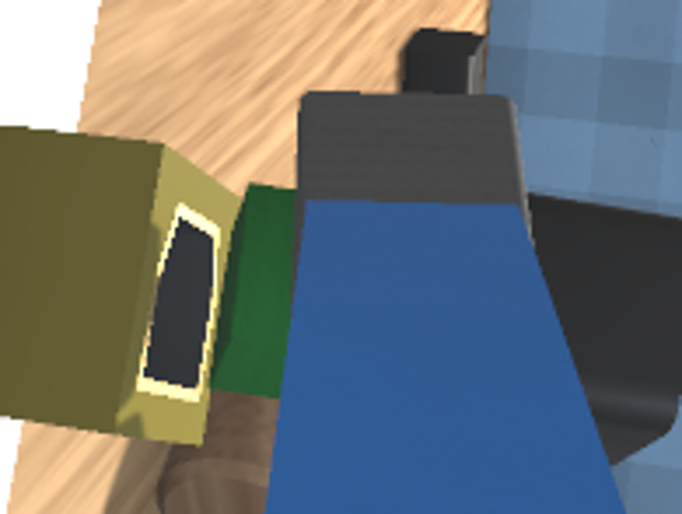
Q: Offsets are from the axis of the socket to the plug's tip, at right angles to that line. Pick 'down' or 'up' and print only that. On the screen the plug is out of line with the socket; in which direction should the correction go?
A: down
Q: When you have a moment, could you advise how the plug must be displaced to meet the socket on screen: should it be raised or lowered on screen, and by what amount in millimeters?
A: Lowered, 2.5 mm
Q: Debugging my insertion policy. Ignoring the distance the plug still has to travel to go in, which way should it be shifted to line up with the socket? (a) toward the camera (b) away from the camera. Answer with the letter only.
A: b
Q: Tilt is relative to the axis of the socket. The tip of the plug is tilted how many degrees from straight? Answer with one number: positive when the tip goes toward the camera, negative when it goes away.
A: +18°
